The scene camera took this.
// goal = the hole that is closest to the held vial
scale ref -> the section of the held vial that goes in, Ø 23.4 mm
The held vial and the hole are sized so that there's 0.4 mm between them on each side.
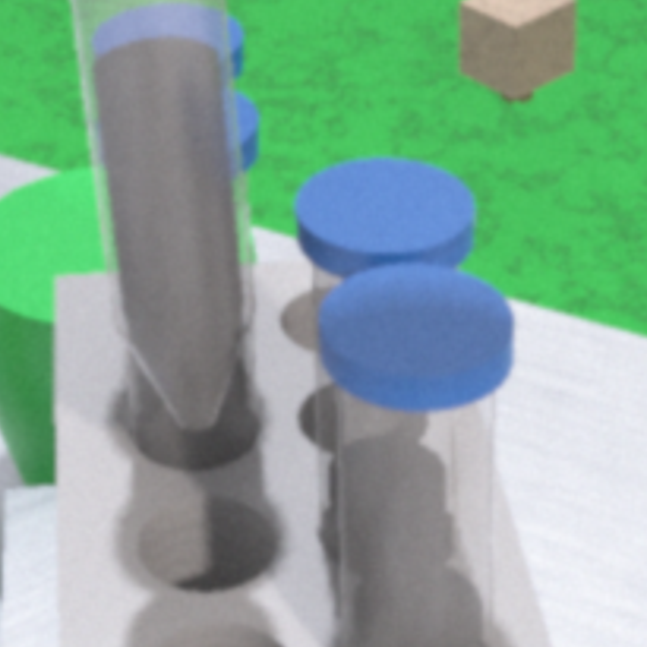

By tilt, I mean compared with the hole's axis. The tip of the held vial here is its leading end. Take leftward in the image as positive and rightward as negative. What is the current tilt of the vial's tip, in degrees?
-3°
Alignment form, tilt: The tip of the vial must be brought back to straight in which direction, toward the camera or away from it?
The tip must be brought back 4° away from the camera.
